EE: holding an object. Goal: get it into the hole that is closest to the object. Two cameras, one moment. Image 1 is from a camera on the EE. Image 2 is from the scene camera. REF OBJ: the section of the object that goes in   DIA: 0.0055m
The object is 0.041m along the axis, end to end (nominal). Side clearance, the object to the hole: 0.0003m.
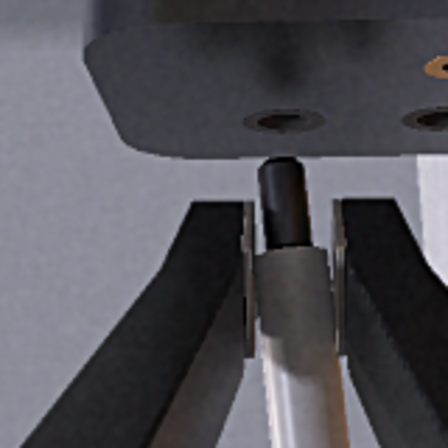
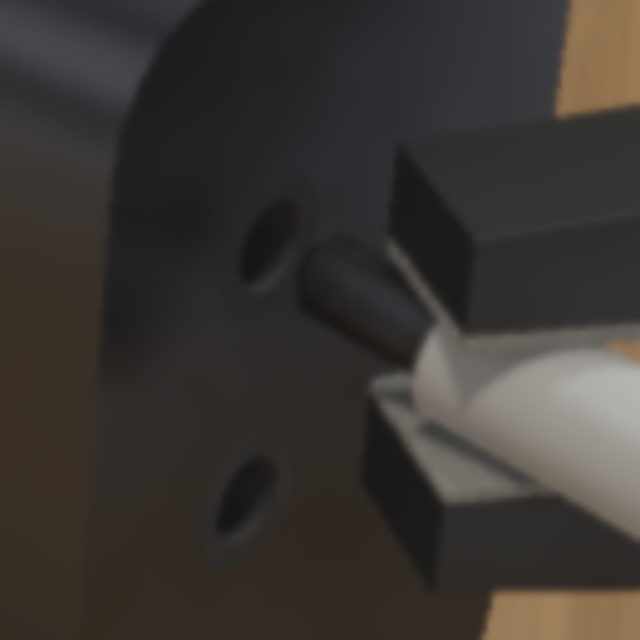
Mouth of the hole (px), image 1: [284, 121]
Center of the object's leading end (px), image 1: [279, 161]
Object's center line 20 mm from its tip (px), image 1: [298, 332]
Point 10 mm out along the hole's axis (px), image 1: [285, 206]
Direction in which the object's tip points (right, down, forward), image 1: [-0.11, -0.98, 0.18]
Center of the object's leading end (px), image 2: [315, 268]
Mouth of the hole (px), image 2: [270, 246]
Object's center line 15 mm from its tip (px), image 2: [514, 380]
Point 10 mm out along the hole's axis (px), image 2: [400, 303]
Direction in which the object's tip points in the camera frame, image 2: [-0.73, -0.40, 0.56]
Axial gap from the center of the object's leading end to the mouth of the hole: 4.4 mm
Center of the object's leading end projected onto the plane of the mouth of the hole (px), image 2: [259, 244]
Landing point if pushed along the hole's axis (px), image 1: [279, 124]
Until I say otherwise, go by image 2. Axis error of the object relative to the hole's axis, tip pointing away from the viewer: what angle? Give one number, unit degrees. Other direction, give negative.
-2.1
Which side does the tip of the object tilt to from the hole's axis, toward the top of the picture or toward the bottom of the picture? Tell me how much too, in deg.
Up, 4.8°
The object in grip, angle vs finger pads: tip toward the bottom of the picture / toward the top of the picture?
Up
